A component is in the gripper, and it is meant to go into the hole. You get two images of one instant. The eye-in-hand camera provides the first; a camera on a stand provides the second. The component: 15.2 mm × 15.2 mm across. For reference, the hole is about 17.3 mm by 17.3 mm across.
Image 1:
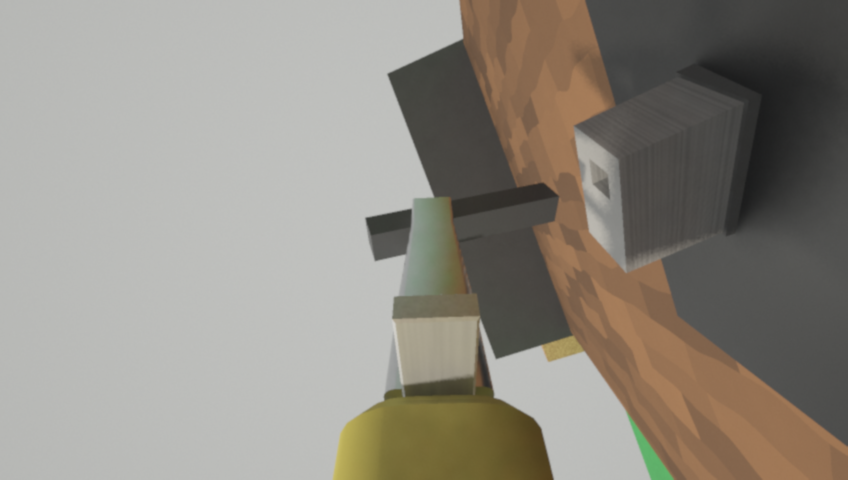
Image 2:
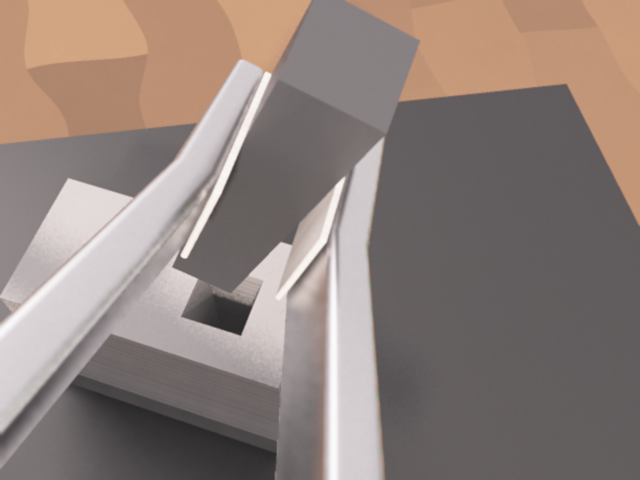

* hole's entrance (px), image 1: (599, 179)
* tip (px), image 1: (549, 201)
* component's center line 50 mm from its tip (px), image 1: (459, 220)
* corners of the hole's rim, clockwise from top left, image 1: (589, 158), (607, 173), (610, 200), (592, 184)
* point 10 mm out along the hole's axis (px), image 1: (581, 187)
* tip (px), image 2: (213, 252)
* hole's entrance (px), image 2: (222, 298)
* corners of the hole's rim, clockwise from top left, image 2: (205, 262), (263, 280), (241, 336), (180, 316)
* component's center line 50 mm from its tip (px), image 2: (265, 180)
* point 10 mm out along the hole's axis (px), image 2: (219, 282)
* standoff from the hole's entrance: 28.1 mm
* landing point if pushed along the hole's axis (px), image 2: (224, 300)
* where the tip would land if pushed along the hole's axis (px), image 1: (600, 178)
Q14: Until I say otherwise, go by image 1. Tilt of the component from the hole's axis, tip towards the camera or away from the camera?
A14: away
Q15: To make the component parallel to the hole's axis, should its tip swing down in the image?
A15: no
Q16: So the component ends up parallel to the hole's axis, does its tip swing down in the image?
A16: no
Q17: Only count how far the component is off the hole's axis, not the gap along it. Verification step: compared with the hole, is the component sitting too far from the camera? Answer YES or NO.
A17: NO
